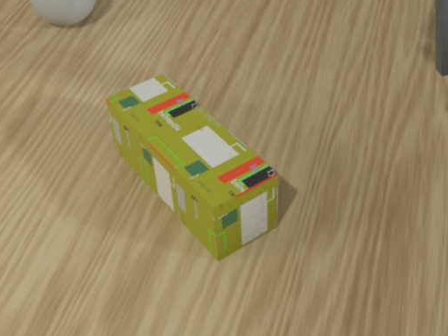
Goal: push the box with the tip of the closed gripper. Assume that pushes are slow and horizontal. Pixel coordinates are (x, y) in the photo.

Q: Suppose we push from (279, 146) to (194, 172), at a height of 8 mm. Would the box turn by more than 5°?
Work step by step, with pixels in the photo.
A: In the photo, it goes mostly left.
The center of mass is at (188, 160). Projected to the push's height, it's at (190, 175).
The push's line passes through the center of mass.
Pushing left, through the center of mass, slides it with almost no turn.
Answer: No
